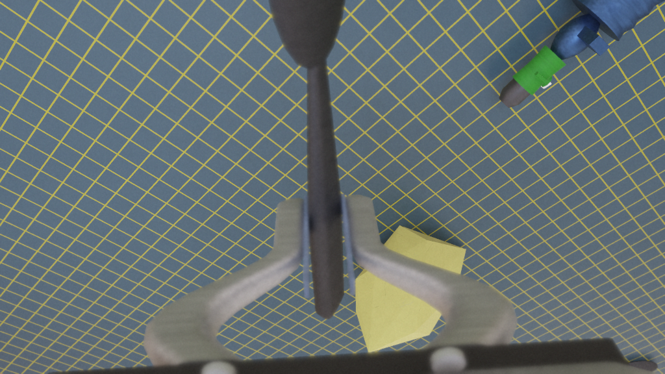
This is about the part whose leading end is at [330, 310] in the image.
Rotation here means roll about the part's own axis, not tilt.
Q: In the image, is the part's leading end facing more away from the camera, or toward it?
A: away

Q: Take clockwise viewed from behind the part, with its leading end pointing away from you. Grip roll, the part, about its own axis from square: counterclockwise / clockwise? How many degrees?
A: 31.0 degrees clockwise

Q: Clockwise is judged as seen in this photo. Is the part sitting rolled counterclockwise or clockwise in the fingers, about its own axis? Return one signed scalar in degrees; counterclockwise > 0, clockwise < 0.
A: -31.0

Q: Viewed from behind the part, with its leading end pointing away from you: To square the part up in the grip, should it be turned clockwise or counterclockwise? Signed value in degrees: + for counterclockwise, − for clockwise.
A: 31.0

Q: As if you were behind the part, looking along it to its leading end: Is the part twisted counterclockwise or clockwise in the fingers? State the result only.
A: clockwise
